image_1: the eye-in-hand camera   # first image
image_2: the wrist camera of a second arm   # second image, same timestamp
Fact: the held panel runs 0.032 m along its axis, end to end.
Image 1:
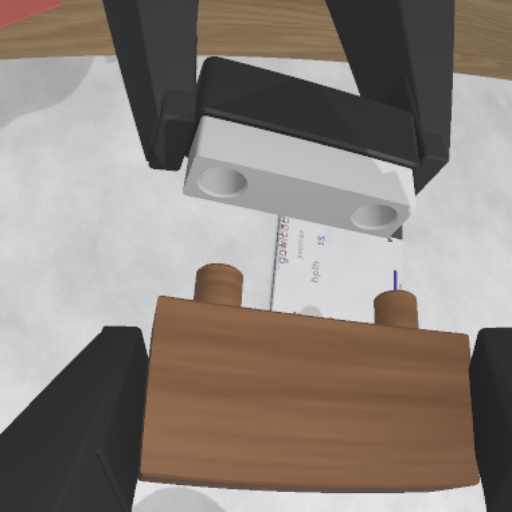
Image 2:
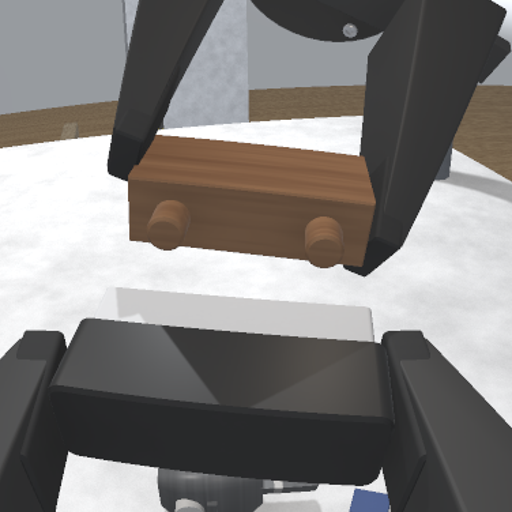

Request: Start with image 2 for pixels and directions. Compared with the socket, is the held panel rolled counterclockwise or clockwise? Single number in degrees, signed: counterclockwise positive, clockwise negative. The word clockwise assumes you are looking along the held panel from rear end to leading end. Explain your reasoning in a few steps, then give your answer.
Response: Across its leading end, its midline runs from [146, 233] to [343, 255]
Matched to the socket, that would run from [146, 238] to [344, 251]
So it's rolled about 3° counterclockwise
So: 3
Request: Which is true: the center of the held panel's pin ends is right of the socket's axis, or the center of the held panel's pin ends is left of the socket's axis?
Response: Left
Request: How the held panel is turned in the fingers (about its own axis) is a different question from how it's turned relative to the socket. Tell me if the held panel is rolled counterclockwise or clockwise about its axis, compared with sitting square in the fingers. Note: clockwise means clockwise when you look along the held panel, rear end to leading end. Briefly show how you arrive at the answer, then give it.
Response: Across its leading end, its midline runs from [146, 233] to [343, 255]
Square in the fingers, that would run from [150, 206] to [333, 280]
So it's rolled about 18° clockwise
So: Clockwise
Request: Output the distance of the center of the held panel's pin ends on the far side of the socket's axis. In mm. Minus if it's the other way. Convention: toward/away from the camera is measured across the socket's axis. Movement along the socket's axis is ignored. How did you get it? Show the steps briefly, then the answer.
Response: Image 2: leading end at [244, 244], socket at [236, 327]
Image 1: leading end at [311, 285], socket at [301, 200]
Let g be the gap along the axis, d the offset away from image 2's camera, and s the offset to the right in image 2
s ≈ -1.1 mm
In image 2 it looks 15.3 mm out along the axis: 0.66 g - 0.75 d - 0.01 s = 15.3
In image 1 it looks 13.6 mm out along the axis: 0.83 g + 0.55 d - 0.13 s = 13.6
Solving: g = 18.8 mm, d = -3.9 mm
So: -3.9
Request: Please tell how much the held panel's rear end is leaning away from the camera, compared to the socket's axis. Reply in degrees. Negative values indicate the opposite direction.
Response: 2
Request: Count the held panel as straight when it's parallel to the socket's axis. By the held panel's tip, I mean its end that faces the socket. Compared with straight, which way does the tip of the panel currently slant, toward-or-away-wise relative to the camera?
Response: Toward the camera
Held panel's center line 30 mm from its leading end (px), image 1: [309, 473]
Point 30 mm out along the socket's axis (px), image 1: [298, 357]
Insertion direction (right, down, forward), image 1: [0.01, -0.87, 0.49]
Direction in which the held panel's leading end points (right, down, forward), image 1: [0.01, -0.89, 0.46]
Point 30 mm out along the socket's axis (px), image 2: [252, 230]
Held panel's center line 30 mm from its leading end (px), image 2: [255, 177]
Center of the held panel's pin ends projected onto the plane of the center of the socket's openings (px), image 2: [232, 308]
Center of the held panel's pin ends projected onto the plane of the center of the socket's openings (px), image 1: [312, 190]
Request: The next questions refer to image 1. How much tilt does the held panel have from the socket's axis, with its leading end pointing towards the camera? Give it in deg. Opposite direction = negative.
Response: 2
